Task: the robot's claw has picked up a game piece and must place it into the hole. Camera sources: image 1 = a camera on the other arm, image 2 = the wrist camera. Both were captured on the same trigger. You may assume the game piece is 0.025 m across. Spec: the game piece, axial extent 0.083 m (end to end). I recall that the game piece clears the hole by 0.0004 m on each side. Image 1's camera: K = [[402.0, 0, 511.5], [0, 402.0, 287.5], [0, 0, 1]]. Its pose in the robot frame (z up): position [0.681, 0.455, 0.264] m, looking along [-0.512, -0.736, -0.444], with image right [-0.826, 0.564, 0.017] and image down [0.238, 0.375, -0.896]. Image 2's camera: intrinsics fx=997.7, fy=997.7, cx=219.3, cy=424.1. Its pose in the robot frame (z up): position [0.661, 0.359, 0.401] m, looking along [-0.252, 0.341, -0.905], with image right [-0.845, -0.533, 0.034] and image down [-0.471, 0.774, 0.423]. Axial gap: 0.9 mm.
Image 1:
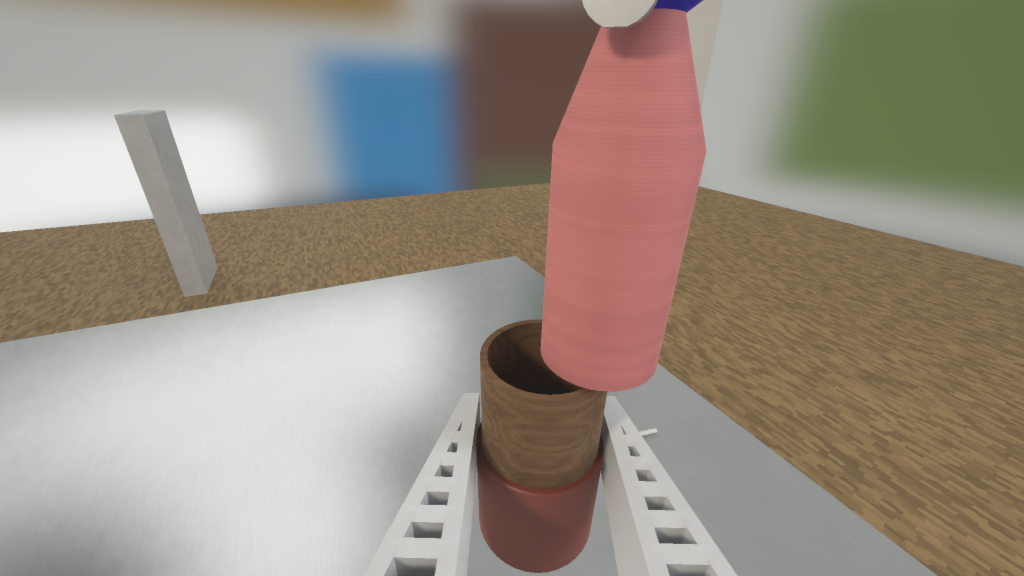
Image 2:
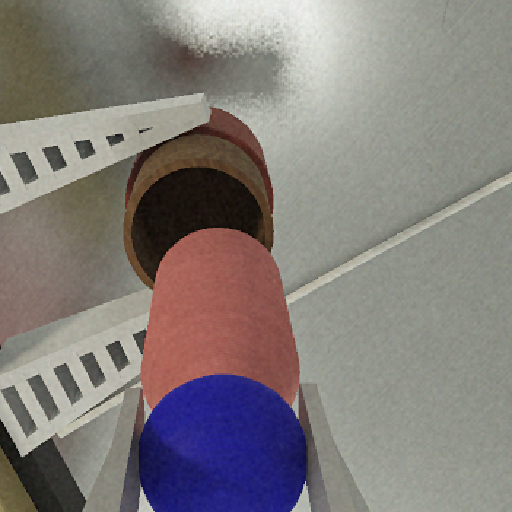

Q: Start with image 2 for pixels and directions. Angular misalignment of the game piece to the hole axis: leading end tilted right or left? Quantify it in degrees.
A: 0°
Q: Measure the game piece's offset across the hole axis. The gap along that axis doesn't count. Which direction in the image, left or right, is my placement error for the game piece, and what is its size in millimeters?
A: Right, 3.8 mm
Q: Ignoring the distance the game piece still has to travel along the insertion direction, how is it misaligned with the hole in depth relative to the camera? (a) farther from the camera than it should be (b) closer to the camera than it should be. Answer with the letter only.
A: a
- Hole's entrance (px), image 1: [545, 354]
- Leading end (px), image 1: [597, 353]
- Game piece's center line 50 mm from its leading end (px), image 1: [632, 103]
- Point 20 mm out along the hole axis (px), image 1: [550, 273]
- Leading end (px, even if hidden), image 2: [218, 289]
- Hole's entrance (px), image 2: [198, 234]
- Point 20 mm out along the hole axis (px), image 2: [197, 264]
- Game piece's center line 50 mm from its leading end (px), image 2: [220, 392]
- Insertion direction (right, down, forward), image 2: [-0.01, -0.43, 0.90]
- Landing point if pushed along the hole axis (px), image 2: [218, 288]
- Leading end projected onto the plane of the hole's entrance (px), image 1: [596, 357]
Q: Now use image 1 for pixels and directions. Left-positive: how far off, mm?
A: -11.3 mm
